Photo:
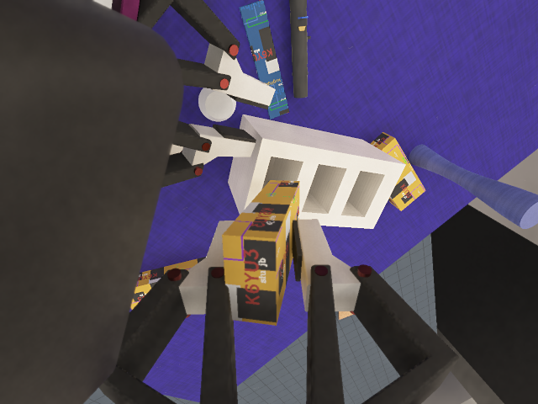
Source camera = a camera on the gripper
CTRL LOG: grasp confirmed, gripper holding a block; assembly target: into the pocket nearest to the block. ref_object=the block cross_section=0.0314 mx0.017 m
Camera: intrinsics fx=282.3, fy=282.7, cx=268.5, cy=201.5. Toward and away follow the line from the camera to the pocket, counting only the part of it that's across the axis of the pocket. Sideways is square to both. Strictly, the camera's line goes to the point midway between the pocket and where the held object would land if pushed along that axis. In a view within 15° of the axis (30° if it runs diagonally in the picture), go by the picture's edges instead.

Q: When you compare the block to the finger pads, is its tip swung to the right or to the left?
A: right

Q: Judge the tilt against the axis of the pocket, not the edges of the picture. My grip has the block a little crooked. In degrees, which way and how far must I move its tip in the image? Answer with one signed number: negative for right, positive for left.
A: 16°

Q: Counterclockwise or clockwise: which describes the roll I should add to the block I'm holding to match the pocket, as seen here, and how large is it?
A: Clockwise, 16°.

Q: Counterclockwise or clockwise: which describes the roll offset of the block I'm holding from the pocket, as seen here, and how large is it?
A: Counterclockwise, 16°.

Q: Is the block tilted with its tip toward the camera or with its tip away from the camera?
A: It's tilted 27° with its tip away from the camera.

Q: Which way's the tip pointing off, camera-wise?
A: Away from the camera.

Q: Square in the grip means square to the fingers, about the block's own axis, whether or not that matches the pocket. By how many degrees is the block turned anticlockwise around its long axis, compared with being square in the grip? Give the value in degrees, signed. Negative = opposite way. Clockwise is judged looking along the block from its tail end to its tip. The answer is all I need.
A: 0
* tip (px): (284, 206)
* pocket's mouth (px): (279, 185)
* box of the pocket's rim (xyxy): [256, 156, 303, 210]
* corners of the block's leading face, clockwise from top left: (270, 180), (299, 181), (298, 232), (270, 230)
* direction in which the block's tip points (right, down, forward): [0.19, -0.29, 0.94]
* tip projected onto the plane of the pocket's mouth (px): (273, 188)
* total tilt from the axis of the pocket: 31 degrees
